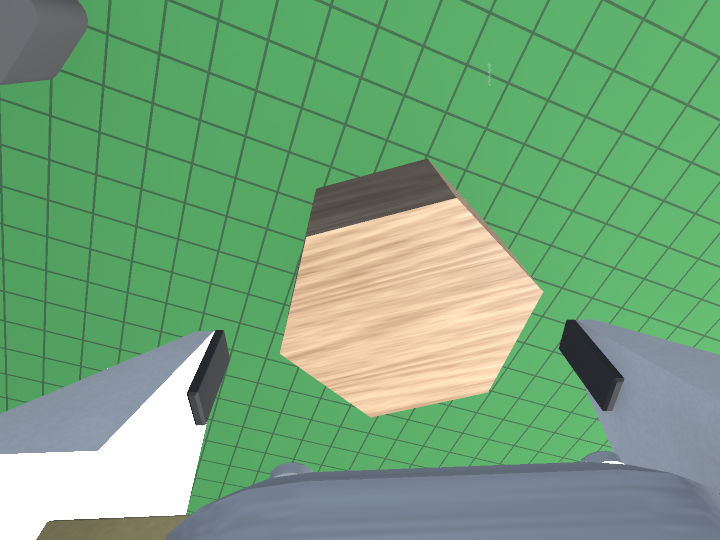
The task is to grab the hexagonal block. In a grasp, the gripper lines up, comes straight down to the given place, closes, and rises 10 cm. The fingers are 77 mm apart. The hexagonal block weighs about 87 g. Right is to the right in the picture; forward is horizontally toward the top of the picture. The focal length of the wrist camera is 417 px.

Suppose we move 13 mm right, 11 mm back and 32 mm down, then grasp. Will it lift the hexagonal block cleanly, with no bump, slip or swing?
No.
